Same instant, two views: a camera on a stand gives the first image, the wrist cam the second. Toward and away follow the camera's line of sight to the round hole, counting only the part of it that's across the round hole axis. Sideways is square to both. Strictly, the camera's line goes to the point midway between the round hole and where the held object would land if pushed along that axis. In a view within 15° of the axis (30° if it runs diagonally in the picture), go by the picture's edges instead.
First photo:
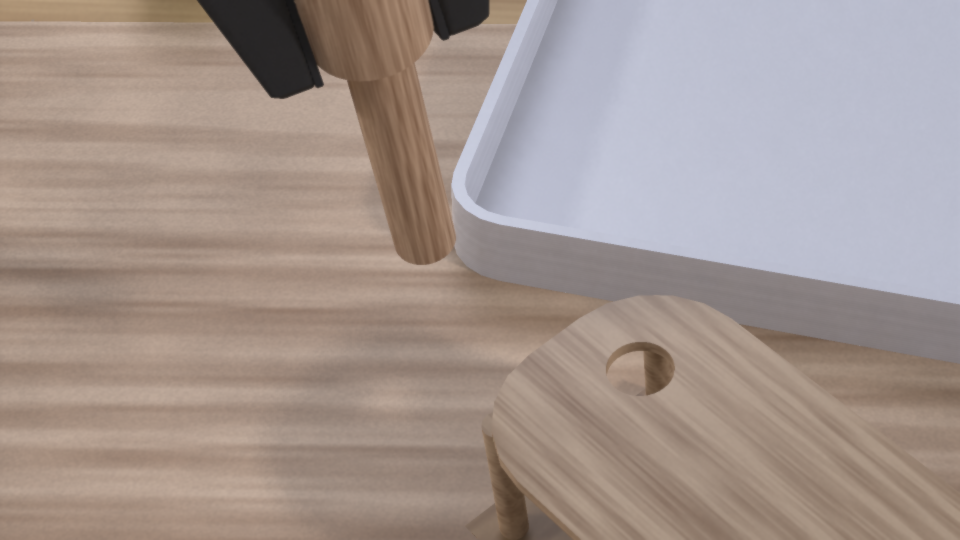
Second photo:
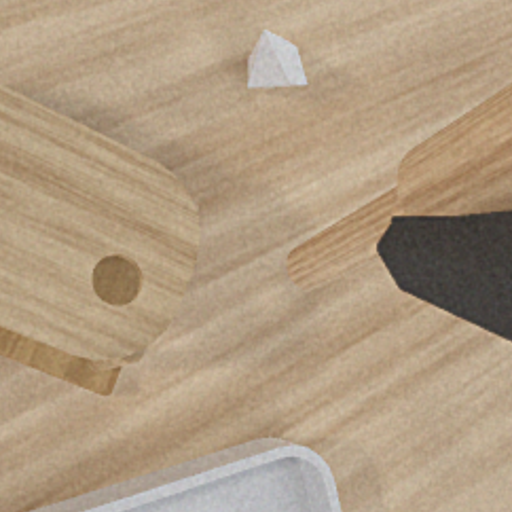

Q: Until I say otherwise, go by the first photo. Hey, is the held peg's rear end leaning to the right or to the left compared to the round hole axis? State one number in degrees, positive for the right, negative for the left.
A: -2
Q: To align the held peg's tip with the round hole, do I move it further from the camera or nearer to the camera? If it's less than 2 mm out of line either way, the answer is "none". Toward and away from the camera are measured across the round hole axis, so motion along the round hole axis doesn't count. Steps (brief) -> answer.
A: The first photo: leading end at [425, 242], round hole at [640, 368]
The second photo: leading end at [306, 268], round hole at [117, 279]
Let g be the gap along the axis, d the offset away from the first photo's camera, and s the offset to the right in the first photo
s ≈ -30.8 mm
In the first photo it looks 21.7 mm out along the axis: 0.62 g + 0.78 d + 0.07 s = 21.7
In the second photo it looks 18.7 mm across the axis (down is positive): 1.0 d = 18.7
Solving: g = 15.0 mm, d = 18.7 mm
Final answer: nearer
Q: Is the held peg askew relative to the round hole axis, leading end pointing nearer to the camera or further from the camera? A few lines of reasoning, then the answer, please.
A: If it were straight, the held peg would be seen about 43° from end-on
It's seen about 39° from end-on
Its rear end leans 43 - 39 = 4° nearer to the camera, so its leading end points further from the camera
Final answer: further
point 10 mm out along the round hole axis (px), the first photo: [637, 327]
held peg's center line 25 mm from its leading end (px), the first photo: [398, 137]
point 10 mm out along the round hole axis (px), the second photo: [131, 271]
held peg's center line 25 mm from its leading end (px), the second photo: [371, 233]
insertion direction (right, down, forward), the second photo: [-0.41, 0.26, 0.87]
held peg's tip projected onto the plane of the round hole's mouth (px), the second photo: [274, 280]
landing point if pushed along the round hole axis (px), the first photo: [437, 304]
